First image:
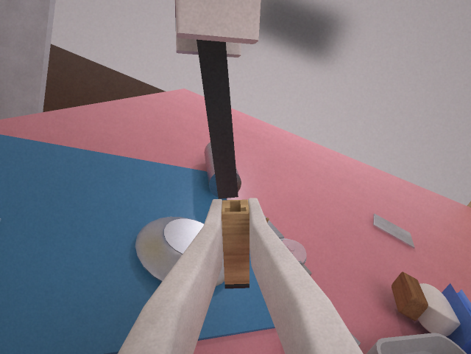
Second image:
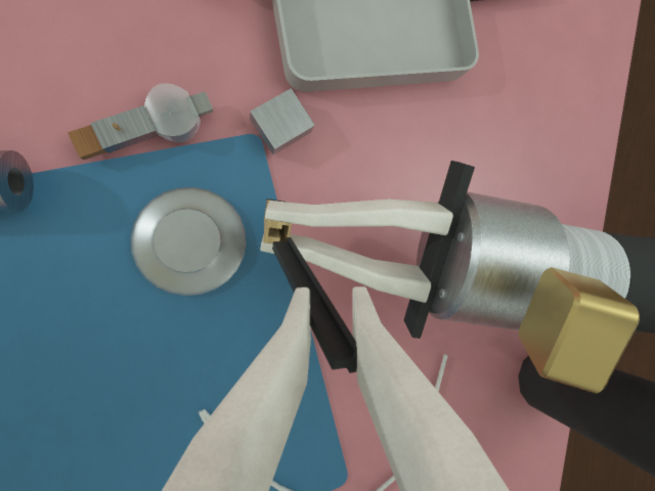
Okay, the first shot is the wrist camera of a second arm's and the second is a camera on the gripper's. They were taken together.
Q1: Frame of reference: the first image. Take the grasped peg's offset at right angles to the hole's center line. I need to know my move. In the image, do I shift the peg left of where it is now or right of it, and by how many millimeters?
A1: Right of it, 3.2 mm
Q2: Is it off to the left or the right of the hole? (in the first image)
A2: left
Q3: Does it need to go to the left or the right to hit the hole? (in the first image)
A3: right
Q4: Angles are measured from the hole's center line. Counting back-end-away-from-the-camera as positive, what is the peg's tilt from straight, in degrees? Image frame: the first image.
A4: -12 degrees
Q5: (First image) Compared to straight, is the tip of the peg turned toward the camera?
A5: No
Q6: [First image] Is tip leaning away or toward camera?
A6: away
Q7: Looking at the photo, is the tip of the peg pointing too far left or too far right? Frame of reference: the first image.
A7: It's pointing too far right.
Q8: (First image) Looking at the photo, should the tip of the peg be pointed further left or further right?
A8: It should be pointed further left.
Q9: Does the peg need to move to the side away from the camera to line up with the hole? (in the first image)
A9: Yes
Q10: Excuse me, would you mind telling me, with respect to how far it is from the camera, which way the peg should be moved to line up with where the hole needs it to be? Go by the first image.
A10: Farther from the camera
